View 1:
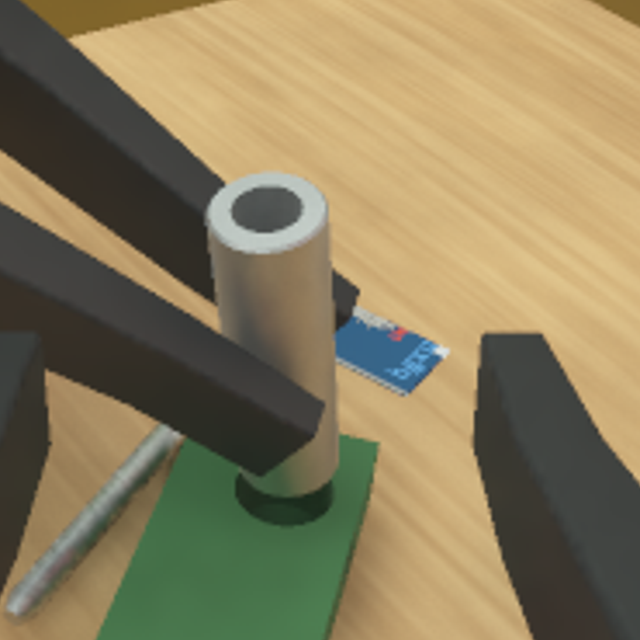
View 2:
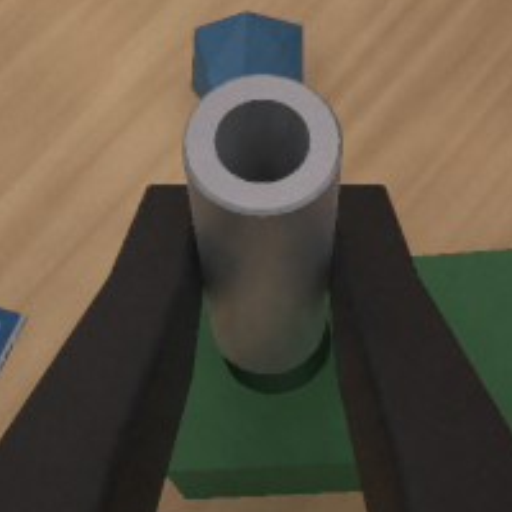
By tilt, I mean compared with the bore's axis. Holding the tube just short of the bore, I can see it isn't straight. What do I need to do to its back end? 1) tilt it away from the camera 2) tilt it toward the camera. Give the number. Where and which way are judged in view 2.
1
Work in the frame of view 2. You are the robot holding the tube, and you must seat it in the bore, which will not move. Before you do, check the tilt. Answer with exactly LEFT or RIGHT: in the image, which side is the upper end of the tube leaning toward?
RIGHT
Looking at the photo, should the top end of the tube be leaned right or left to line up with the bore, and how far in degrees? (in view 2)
Left, 7°
